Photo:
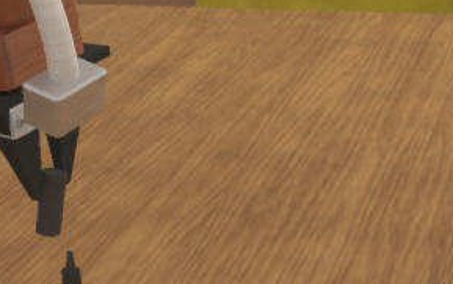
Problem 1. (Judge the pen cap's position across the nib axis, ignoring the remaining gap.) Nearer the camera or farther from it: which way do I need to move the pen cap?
Nearer the camera.
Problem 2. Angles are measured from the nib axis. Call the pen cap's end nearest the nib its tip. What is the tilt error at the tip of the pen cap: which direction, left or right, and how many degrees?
Left, 8°
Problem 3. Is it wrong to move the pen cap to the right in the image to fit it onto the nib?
No
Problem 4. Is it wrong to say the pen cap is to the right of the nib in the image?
Yes
